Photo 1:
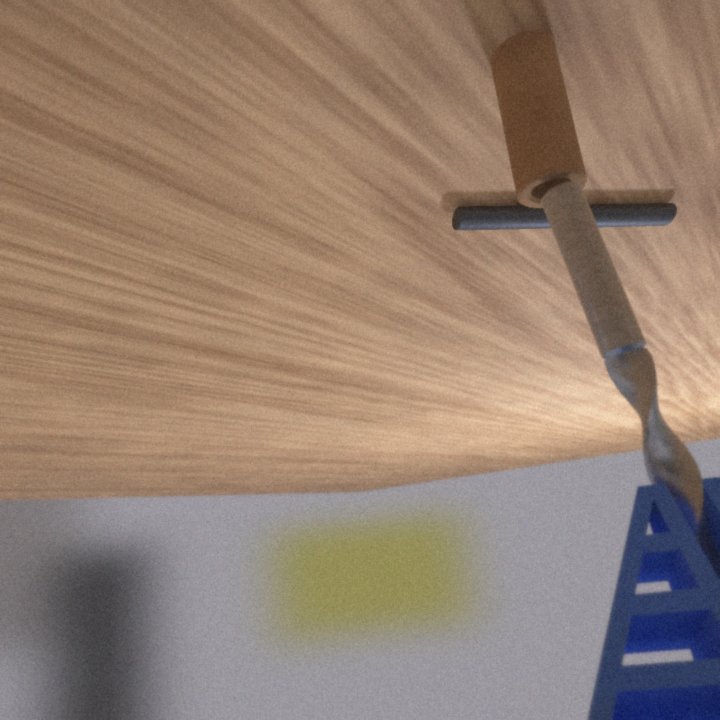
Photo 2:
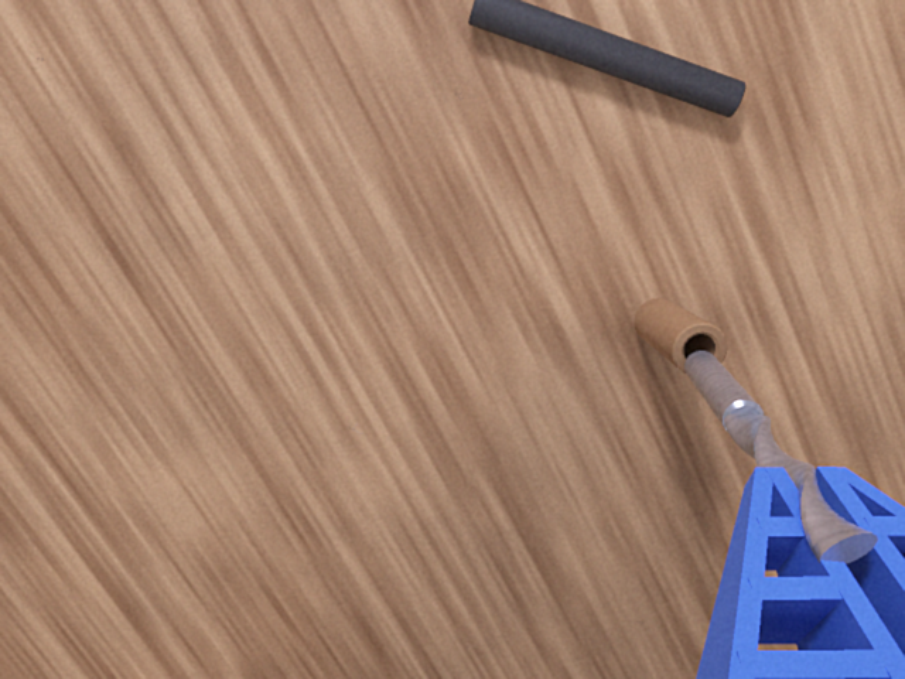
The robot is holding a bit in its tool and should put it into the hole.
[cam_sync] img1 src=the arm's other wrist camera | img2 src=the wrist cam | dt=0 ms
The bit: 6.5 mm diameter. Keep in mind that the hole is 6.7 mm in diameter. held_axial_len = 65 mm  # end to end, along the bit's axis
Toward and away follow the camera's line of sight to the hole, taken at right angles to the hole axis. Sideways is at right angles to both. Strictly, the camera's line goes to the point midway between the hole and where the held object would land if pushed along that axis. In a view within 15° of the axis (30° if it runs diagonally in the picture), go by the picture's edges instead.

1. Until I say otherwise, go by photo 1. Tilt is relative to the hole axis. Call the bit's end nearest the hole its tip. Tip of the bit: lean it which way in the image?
Right
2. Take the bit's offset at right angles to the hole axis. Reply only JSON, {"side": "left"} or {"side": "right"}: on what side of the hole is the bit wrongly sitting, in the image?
{"side": "right"}
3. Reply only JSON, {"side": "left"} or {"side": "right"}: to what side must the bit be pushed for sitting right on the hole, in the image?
{"side": "left"}
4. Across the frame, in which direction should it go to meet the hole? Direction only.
left
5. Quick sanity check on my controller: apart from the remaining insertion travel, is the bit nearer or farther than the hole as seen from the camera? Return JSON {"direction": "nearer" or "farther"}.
{"direction": "nearer"}
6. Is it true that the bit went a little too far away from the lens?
No
